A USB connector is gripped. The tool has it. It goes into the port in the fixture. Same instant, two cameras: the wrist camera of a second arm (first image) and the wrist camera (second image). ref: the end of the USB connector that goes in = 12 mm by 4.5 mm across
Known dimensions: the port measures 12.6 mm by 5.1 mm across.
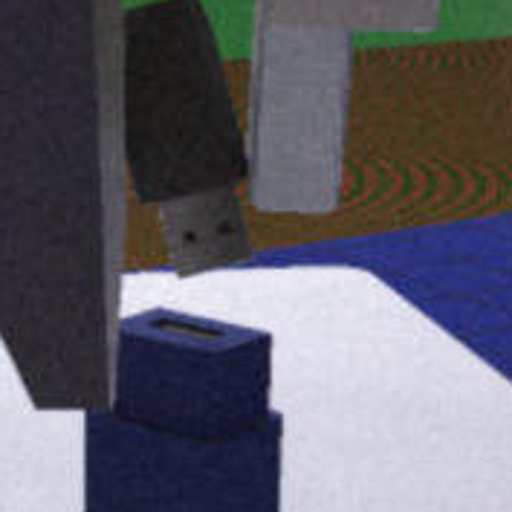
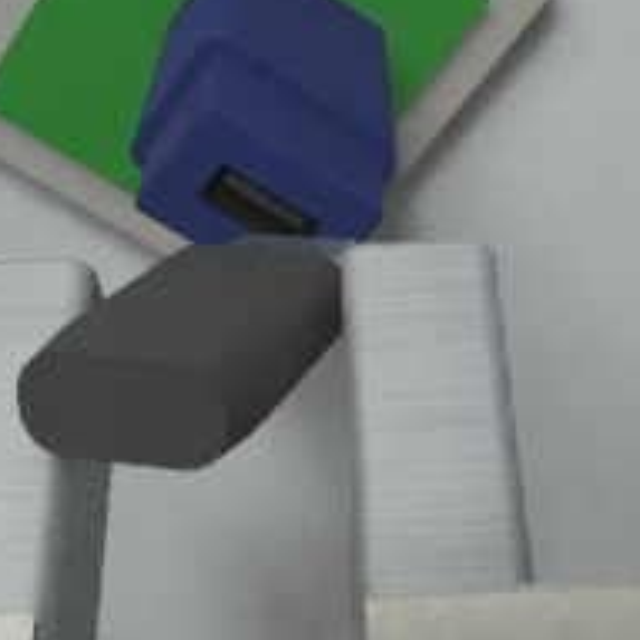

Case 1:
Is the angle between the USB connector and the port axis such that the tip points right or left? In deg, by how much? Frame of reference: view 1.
17° right
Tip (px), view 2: (299,257)
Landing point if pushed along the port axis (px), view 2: (301,213)
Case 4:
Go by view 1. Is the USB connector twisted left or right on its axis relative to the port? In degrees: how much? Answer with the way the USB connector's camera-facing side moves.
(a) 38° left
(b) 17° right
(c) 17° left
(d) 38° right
d
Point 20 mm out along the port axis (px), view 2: (249,313)
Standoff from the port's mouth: 9.4 mm
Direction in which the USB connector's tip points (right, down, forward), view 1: [0.26, 0.97, -0.03]
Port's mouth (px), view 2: (259,211)
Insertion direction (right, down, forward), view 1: [-0.03, 0.98, 0.22]
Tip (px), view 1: (216,269)
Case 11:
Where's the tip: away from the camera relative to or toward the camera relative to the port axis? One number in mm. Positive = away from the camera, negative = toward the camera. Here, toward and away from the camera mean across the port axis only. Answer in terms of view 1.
-0.3
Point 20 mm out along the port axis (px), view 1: (189,199)
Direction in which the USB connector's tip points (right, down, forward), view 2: [0.27, -0.26, 0.93]
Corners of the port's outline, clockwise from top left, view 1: (142,324), (163,317), (229,333), (209,340)
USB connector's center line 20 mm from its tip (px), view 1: (181,140)
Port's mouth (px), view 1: (185,328)
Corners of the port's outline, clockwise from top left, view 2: (222,162), (322,223), (295,257), (195,198)
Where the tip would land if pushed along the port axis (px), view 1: (214,330)
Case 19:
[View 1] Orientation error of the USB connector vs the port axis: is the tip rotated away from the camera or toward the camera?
Toward
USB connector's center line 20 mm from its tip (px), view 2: (226,320)
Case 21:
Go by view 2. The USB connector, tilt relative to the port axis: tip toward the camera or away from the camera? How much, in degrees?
13° away
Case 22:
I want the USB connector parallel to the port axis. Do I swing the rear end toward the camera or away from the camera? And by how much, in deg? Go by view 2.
13° away
